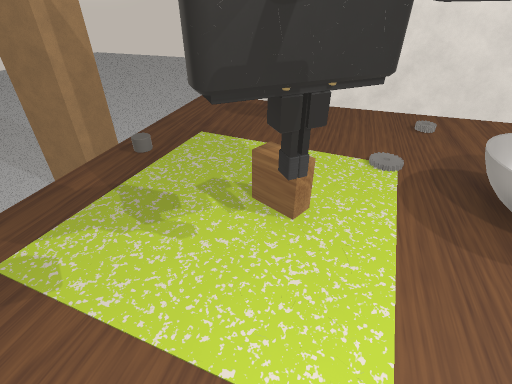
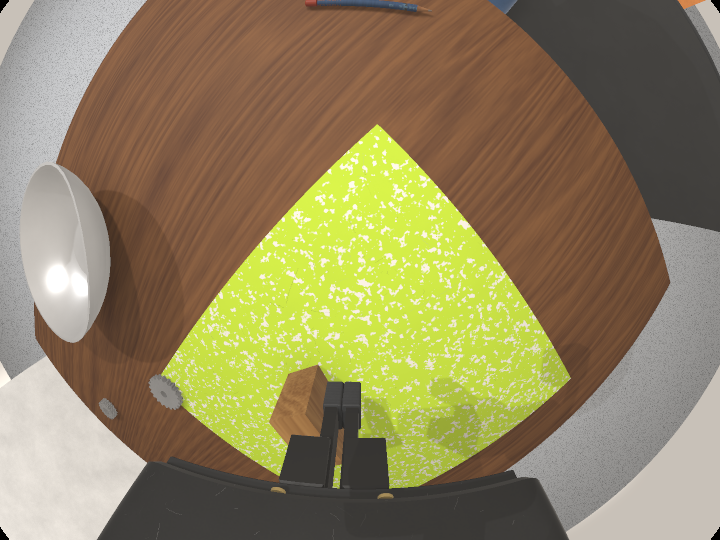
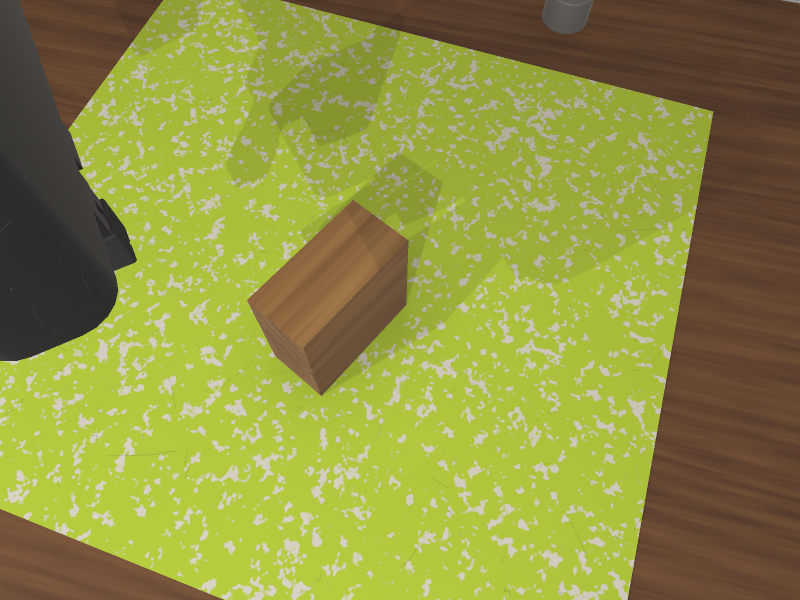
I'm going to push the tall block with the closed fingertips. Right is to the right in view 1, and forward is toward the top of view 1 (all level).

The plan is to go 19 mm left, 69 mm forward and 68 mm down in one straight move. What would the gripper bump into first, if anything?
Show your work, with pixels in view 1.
Path of the gripper's tip: (292, 173) to (264, 195)
Height above the table: 85 mm to 17 mm
After 73 mm, a finger hits the tall block at (278, 160).
Answer: The tall block
